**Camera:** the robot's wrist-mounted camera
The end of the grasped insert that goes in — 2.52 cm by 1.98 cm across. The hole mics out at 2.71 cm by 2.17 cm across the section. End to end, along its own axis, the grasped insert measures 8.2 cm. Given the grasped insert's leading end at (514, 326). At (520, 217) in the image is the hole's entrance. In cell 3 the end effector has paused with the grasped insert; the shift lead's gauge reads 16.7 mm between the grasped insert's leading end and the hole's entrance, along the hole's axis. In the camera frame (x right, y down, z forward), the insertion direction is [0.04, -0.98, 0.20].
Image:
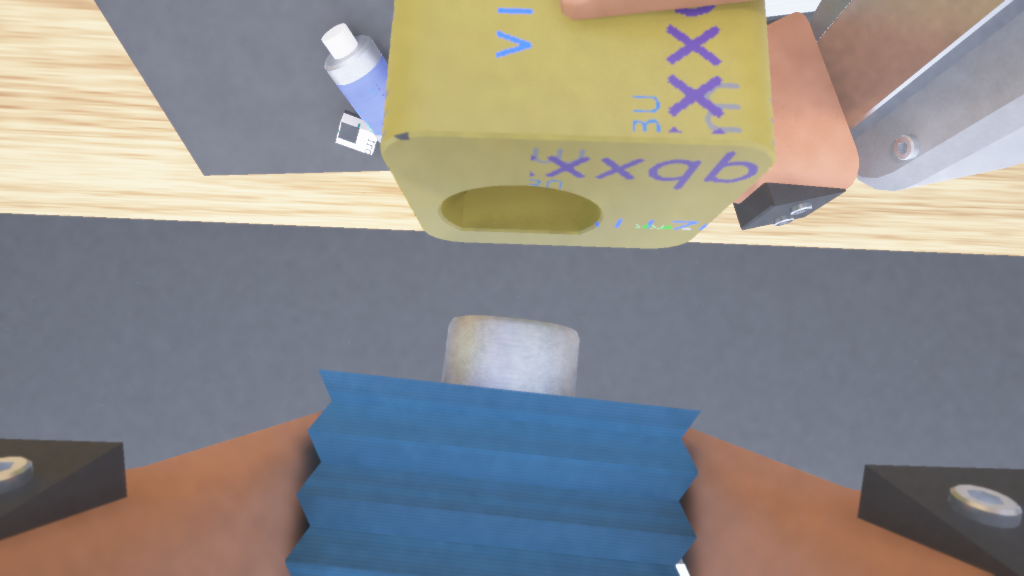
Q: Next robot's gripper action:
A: Tilt the grasped insert's back end 3.9° right, pivoting on its tip. Shift the grasped insert 15.8 mm toward the camera. Then guide it straight in.

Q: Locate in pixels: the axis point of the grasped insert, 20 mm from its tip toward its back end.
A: (503, 433)

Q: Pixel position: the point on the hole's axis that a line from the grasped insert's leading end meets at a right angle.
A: (516, 314)

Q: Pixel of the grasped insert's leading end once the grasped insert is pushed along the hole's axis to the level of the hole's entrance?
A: (517, 243)

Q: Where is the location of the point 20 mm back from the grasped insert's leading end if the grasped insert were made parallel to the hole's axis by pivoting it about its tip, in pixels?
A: (510, 433)
